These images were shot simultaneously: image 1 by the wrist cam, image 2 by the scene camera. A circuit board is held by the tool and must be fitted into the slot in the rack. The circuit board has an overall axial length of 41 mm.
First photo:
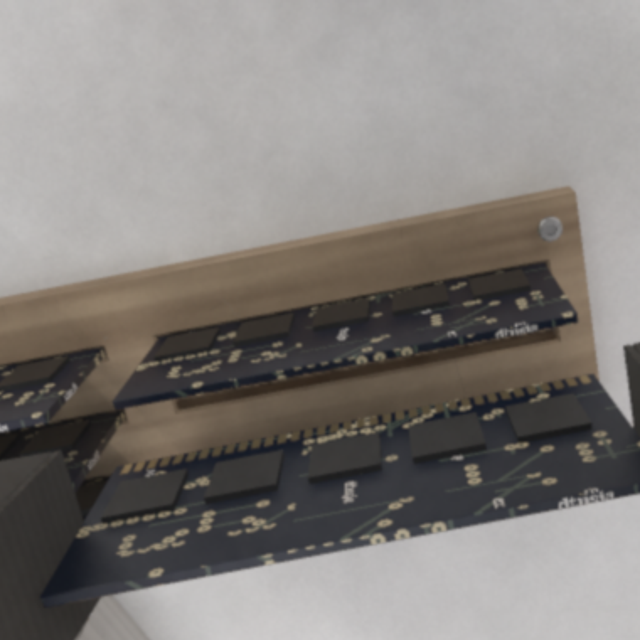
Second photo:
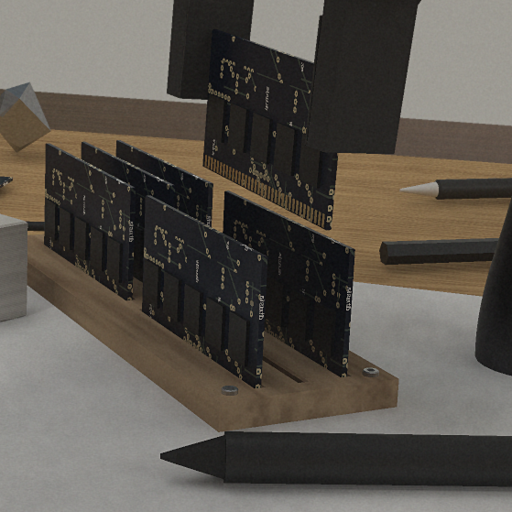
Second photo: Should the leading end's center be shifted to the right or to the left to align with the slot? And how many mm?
5 mm left
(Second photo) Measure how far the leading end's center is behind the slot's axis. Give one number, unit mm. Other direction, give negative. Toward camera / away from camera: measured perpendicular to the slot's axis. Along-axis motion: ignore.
2
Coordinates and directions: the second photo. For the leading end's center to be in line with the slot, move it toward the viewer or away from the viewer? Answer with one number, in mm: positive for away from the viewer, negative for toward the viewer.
-2
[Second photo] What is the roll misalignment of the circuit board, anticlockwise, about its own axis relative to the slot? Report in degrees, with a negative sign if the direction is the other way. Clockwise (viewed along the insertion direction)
0
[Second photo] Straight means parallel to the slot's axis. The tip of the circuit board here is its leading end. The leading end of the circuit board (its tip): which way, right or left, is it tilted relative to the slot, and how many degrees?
Left, 2°
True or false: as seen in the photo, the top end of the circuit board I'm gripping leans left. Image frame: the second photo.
False
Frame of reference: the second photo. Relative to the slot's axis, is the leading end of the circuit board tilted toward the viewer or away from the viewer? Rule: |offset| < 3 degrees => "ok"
ok
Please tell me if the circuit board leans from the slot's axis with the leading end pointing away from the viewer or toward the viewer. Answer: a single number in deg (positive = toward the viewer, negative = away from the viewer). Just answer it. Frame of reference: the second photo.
-1
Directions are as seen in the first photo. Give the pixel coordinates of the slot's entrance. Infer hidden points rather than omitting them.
x=364, y=370
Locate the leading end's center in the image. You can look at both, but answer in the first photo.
x=354, y=424
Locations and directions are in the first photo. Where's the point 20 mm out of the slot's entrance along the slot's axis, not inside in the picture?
x=361, y=406
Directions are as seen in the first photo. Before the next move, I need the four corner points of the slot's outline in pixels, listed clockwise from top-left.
x=179, y=400, x=550, y=330, x=552, y=341, x=182, y=410
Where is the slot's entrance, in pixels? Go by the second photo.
x=238, y=340
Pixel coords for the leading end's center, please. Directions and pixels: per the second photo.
x=262, y=196
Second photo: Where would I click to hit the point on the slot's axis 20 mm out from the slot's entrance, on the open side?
x=241, y=272
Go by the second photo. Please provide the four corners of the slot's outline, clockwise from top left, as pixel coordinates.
x=181, y=306, x=188, y=305, x=304, y=379, x=297, y=380
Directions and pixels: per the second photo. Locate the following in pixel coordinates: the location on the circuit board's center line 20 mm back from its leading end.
x=268, y=125
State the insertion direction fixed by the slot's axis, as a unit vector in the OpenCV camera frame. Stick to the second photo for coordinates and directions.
[-0.05, 0.97, 0.24]
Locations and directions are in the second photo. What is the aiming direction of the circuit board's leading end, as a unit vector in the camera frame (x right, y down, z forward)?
[-0.08, 0.96, 0.26]
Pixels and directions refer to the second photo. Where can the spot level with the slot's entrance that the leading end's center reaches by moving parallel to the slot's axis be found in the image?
x=255, y=339
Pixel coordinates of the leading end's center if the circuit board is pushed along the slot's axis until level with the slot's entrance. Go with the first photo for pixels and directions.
x=361, y=345
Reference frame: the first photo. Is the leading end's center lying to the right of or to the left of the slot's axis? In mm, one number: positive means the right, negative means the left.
-1
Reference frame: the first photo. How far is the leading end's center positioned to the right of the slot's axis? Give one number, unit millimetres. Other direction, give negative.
-1
